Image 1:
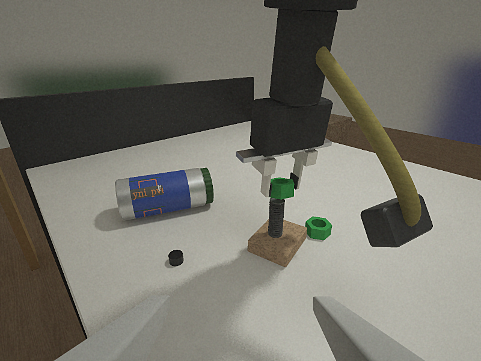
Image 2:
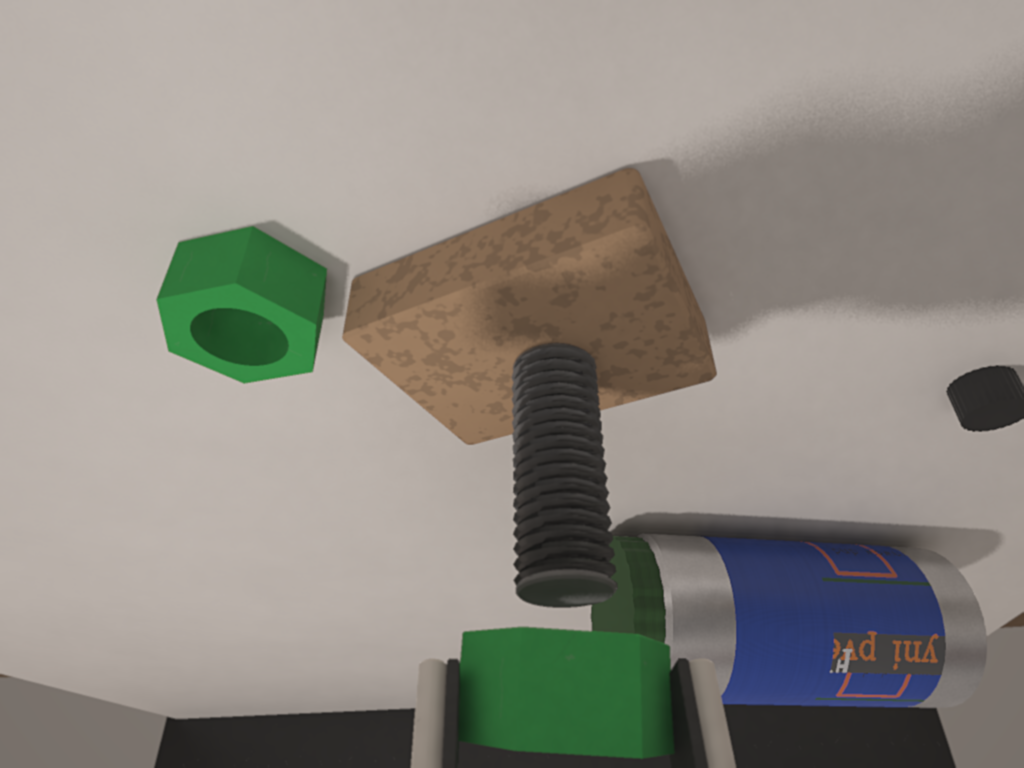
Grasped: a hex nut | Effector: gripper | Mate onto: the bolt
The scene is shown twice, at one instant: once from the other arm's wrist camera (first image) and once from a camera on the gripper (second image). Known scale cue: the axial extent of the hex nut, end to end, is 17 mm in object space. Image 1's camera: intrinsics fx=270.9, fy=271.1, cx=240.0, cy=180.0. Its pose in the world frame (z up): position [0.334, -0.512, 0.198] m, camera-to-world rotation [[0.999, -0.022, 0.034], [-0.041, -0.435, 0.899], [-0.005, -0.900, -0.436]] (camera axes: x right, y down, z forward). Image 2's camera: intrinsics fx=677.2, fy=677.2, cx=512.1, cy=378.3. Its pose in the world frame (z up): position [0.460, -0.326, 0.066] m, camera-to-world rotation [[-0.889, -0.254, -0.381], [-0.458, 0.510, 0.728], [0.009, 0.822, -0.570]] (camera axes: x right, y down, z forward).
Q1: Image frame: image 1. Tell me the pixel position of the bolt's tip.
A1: (277, 199)

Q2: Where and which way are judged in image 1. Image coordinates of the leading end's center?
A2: (279, 194)

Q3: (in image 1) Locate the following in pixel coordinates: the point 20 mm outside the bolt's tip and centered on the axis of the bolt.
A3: (278, 185)

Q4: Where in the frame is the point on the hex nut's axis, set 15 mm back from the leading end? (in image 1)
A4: (280, 182)

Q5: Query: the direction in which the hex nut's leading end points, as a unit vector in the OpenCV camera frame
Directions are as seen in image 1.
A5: [0.03, 0.96, 0.27]

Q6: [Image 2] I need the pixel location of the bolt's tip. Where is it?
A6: (566, 594)

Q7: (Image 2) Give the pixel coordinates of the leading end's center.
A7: (566, 637)

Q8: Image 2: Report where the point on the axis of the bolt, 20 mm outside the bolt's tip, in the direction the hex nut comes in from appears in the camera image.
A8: (572, 710)

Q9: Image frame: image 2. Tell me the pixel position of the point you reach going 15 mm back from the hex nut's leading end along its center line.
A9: (564, 733)

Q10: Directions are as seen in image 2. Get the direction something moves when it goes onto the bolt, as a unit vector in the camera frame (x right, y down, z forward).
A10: [-0.01, -0.82, 0.57]

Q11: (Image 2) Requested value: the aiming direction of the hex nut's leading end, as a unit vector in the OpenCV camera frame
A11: [0.06, -0.90, 0.43]

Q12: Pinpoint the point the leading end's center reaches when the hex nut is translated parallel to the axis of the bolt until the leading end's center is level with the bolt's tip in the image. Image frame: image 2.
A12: (564, 587)

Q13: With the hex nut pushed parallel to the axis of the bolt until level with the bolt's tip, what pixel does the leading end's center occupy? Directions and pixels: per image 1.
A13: (279, 200)

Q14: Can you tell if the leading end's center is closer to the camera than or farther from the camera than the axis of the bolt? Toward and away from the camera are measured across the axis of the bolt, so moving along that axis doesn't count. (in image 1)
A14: Closer

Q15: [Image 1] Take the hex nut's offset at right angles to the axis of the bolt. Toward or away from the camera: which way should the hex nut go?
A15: Away from the camera

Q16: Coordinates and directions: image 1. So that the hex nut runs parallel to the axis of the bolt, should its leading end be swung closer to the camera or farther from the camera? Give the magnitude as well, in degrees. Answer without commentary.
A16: Farther, 10°

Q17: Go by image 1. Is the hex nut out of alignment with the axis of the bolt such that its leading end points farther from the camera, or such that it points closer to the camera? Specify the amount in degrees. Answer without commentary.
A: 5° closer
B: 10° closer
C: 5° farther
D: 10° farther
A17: B

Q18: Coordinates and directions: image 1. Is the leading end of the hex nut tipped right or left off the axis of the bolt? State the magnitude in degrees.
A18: Right, 3°

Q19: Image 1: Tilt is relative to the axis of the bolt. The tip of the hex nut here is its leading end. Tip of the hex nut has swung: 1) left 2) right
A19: 2

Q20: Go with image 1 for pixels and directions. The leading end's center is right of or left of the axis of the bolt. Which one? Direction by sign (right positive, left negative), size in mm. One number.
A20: 3

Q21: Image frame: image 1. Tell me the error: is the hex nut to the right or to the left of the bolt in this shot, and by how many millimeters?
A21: To the right, 3 millimeters

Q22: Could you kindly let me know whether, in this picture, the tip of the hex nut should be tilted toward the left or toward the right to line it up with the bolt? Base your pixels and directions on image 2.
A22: The tip should be tilted toward the left.
